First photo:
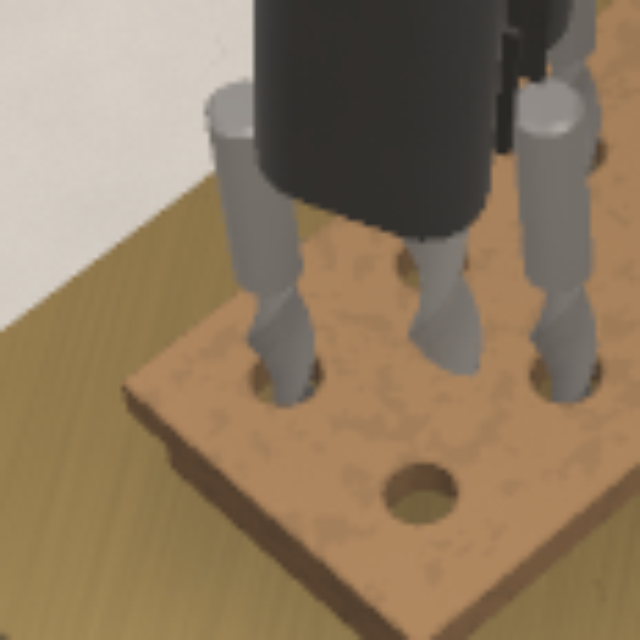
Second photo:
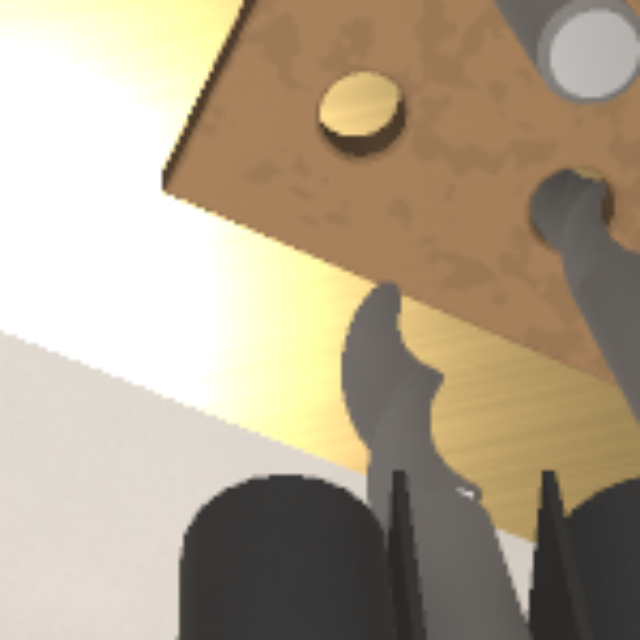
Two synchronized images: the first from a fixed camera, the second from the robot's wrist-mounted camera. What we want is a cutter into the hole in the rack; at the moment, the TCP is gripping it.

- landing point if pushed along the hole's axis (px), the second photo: (334, 183)
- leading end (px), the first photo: (448, 356)
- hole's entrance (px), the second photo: (363, 116)

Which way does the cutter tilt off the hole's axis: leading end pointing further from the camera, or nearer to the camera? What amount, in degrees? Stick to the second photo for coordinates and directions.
further, 1 deg

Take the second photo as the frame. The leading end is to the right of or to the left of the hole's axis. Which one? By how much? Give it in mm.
left, 4.6 mm
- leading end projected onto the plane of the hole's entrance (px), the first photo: (466, 525)
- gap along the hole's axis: 33.4 mm

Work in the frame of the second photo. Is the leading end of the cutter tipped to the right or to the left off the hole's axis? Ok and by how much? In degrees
0 deg
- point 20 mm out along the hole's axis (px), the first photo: (408, 391)
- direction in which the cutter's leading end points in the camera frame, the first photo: [0.01, 0.60, 0.80]

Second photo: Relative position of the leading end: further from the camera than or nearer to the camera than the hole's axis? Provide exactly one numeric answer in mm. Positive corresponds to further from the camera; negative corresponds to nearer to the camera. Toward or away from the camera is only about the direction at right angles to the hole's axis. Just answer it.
5.4

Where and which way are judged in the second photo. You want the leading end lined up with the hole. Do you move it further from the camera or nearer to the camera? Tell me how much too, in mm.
nearer, 5.4 mm
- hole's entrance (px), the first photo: (420, 490)
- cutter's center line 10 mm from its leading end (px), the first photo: (440, 301)
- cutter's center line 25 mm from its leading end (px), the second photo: (413, 457)
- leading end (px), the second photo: (375, 323)

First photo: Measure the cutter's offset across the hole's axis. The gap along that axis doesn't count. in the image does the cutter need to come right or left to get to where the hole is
left

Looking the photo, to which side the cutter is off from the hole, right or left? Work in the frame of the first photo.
Right
